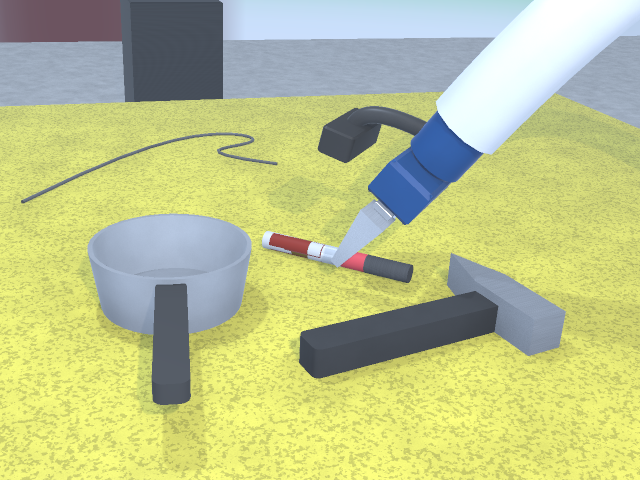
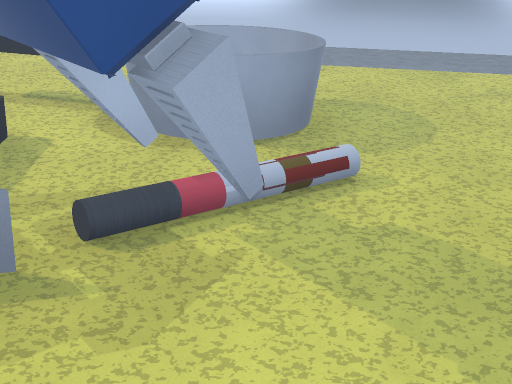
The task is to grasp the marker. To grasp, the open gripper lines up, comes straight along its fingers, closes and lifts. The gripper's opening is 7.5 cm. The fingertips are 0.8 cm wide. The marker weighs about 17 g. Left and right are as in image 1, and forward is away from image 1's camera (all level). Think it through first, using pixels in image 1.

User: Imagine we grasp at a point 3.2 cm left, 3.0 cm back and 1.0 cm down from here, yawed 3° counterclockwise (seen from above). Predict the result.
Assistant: Open fingertips: (298, 288) and (332, 254)
Their height above the table: 1.2 cm
Way in: a finger hits the marker at (342, 249).
Answer: A finger hits the marker on the way in.
